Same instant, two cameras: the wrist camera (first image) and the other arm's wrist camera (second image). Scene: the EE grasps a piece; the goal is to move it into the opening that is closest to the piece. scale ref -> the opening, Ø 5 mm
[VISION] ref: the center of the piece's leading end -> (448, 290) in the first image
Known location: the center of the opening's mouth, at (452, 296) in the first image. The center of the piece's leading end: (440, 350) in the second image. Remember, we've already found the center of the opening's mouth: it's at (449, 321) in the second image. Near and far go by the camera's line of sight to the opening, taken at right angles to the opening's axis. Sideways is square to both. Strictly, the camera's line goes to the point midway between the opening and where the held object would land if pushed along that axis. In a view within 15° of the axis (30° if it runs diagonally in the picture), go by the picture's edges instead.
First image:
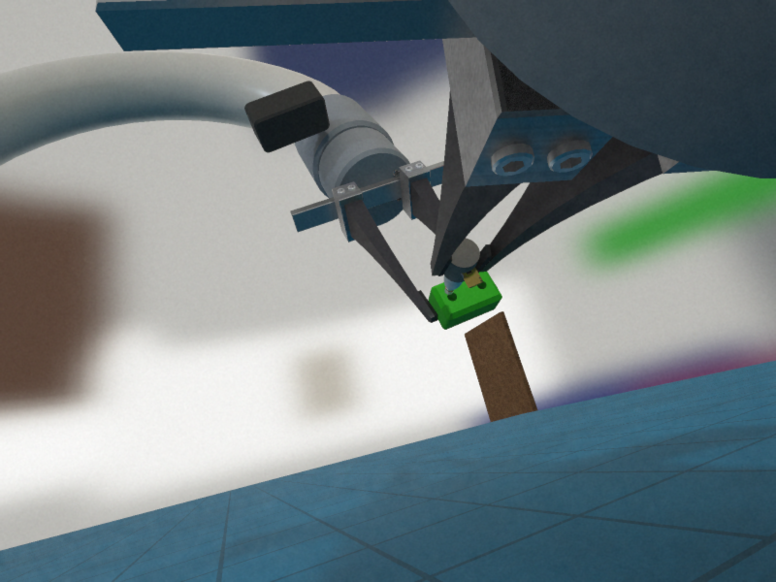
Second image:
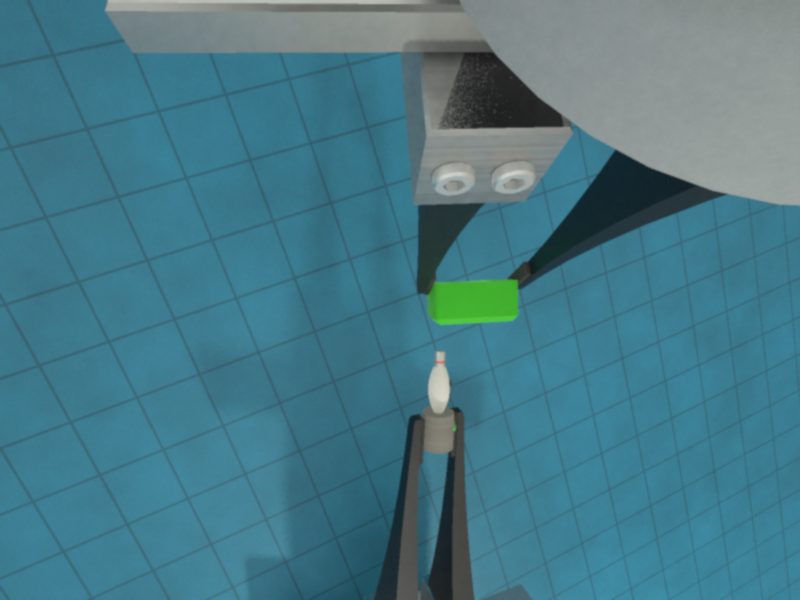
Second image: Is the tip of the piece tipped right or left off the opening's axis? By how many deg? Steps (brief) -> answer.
Tip at (440, 350)
30 mm back along its center line: (438, 421)
If it were straight, that would be at (442, 422)
The difference has a component of 4.8 px left
At about 2.41 px/mm, that's 4.8 / 2.41 = 2.0 mm
Its rear end leans asin(2.0 / 30) = 4° that way, so its tip points right
Answer: right, 4°

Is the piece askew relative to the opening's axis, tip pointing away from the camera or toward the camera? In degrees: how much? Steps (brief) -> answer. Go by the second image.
Tip at (440, 350)
30 mm back along its center line: (438, 421)
If it were straight, that would be at (442, 422)
The difference has a component of 1.3 px away from the camera
At about 0.86 px/mm, that's 1.3 / 0.86 = 1.5 mm
Its rear end leans asin(1.5 / 30) = 3° that way, so its tip points toward the camera
Answer: toward, 3°

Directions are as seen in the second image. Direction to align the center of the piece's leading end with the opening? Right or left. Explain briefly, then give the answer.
Tip at (440, 350), opening at (449, 321)
Gap along the axis ≈ 11.8 mm
Pushed straight in, it lands at (438, 322)
Its miss has a component of 10.9 px left
Scale that way ≈ 2.47 px/mm
Offset = 10.9 / 2.47 = 4.4 mm
Answer: right
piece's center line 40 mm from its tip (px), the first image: (462, 253)
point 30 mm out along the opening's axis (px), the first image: (463, 268)
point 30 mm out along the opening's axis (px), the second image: (452, 394)
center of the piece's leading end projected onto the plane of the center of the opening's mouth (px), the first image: (445, 300)

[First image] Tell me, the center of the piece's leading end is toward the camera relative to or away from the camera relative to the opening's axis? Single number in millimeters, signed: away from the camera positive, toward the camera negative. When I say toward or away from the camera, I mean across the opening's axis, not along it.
-3.5

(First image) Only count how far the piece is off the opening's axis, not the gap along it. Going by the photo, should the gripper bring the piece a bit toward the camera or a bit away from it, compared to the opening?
A bit away from the camera, 3.5 mm.
